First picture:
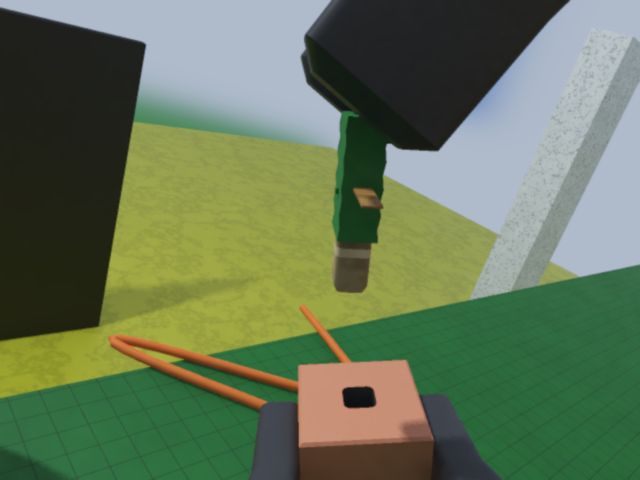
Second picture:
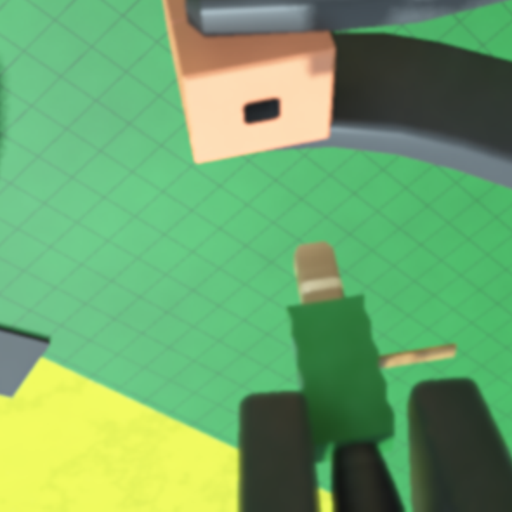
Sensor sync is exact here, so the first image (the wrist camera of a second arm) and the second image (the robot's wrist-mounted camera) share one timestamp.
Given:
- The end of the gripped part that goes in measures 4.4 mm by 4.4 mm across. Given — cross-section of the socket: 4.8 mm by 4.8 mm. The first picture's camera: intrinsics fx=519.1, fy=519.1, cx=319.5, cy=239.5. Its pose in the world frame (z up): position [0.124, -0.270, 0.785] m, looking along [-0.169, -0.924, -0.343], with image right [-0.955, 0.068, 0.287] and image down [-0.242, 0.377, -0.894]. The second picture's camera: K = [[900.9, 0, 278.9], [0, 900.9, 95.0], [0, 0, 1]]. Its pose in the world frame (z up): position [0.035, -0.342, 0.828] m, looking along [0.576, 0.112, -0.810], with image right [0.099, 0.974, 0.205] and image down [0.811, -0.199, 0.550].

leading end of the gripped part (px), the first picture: (348, 287)
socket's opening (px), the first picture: (359, 397)
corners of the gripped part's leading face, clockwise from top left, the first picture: (334, 281), (360, 282), (363, 293), (336, 292)
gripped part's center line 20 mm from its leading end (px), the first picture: (362, 132)
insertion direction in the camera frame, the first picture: [0.03, 0.93, 0.38]
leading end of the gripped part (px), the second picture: (312, 251)
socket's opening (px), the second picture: (262, 111)
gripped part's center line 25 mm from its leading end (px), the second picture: (360, 478)
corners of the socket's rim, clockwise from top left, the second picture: (241, 103), (281, 95), (281, 119), (243, 126)
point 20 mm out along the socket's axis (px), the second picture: (301, 255)
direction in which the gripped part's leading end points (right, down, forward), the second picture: [-0.16, -0.73, 0.67]
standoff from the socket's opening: 19 mm
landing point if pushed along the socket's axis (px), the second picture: (274, 116)
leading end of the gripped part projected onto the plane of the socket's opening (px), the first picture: (349, 404)
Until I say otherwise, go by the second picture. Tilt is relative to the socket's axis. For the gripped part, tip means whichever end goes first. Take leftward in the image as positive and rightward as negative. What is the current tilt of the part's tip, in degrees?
-3°
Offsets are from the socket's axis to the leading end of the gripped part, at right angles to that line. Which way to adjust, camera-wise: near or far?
Near.
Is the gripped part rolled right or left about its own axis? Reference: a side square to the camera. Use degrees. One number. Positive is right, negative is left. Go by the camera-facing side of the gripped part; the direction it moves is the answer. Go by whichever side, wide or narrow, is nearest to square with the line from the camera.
+6
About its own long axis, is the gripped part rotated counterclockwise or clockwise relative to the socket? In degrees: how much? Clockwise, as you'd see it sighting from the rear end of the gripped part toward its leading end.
0°
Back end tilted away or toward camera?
toward
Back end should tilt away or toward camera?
away
